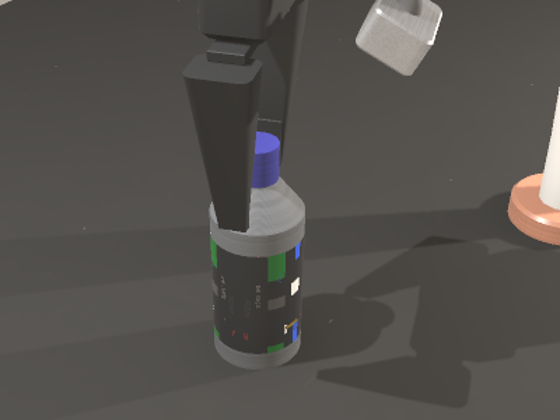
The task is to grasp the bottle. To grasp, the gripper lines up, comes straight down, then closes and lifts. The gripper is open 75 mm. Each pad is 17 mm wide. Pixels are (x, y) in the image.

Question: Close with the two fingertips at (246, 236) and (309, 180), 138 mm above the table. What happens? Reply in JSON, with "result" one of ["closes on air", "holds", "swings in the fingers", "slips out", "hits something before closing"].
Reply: {"result": "closes on air"}
